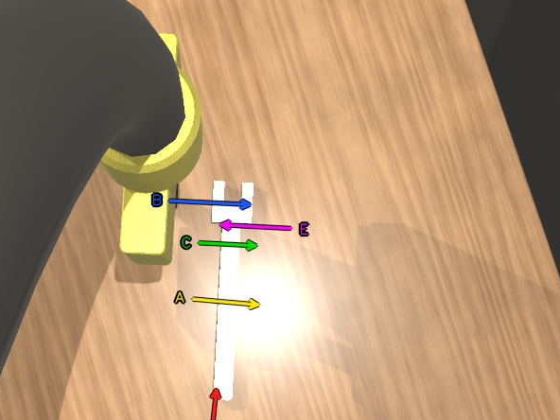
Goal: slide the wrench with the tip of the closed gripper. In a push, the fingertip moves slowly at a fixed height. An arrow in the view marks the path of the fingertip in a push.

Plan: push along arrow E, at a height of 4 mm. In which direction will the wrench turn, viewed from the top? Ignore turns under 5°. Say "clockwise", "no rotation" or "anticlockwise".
anticlockwise
